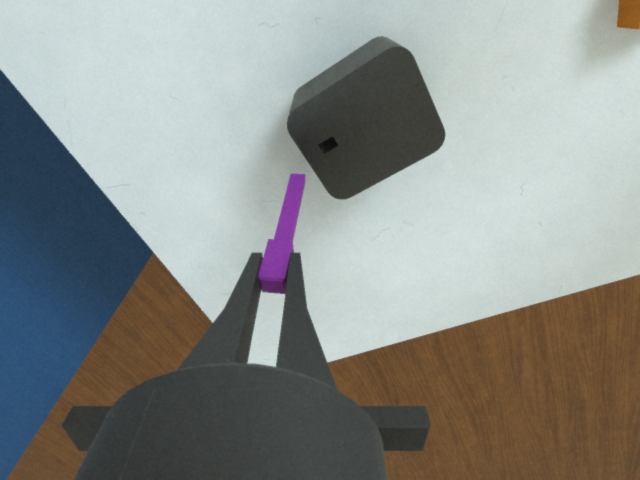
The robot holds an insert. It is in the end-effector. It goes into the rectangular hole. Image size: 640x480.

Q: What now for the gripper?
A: Swing the insert's tail end 6° right and 15° closer to the camera, pivoting on its leading end. Turn it 32° counterclockwise, as seen from its tail end. Shift the insert 15.2 mm right and 17.8 mm closer to the camera. Then push it straight in.
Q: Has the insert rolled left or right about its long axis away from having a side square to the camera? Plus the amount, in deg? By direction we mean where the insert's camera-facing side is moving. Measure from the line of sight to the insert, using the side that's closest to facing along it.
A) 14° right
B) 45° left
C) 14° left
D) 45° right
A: C
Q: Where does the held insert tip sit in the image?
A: [298, 177]
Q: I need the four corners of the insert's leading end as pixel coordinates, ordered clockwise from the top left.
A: [290, 173], [305, 174], [305, 181], [291, 180]
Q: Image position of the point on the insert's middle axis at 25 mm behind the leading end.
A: [290, 209]
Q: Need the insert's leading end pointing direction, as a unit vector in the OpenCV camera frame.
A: [0.11, -0.75, 0.66]
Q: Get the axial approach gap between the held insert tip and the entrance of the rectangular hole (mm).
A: 1.2
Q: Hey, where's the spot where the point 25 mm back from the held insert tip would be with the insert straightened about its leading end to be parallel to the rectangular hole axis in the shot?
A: [295, 198]
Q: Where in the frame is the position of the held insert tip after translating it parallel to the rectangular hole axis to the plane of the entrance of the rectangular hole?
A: [298, 176]
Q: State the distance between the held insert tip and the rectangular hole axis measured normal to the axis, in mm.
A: 23.4
